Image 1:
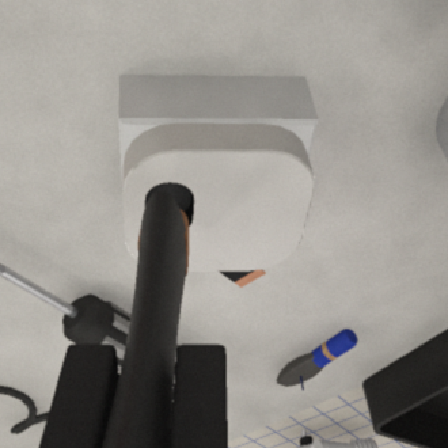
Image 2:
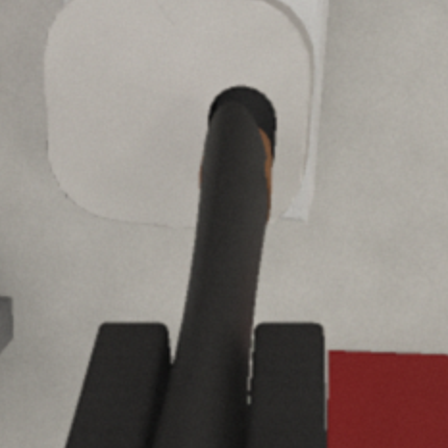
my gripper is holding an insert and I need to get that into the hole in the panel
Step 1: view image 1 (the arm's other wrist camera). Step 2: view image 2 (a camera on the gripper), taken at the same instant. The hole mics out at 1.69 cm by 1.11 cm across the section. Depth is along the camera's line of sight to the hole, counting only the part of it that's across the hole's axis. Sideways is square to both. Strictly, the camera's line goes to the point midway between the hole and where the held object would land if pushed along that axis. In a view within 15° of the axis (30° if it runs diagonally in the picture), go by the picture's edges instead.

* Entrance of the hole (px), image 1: [169, 209]
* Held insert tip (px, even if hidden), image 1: [166, 234]
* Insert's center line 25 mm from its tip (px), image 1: [157, 301]
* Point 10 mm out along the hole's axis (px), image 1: [171, 240]
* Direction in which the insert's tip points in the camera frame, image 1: [0.02, -0.57, 0.82]
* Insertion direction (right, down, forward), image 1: [-0.07, -0.76, 0.64]
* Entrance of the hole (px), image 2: [241, 136]
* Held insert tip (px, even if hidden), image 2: [238, 163]
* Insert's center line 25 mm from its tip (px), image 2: [227, 259]
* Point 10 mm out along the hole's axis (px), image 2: [231, 152]
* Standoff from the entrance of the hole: 9.6 mm
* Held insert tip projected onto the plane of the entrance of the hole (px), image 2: [247, 147]
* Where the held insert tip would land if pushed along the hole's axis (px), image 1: [164, 204]
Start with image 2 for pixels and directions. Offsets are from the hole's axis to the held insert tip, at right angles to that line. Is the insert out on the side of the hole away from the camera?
Yes
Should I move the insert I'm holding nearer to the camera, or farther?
I should move it nearer.
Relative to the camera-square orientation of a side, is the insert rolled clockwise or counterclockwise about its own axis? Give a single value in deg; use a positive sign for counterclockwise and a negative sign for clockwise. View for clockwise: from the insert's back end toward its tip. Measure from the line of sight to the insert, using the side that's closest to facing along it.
+8
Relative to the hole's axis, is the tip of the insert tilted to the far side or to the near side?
Near side
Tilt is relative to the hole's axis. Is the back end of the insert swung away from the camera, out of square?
Yes
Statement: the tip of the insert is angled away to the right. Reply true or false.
false
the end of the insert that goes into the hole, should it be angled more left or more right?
right
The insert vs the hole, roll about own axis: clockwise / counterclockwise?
Counterclockwise
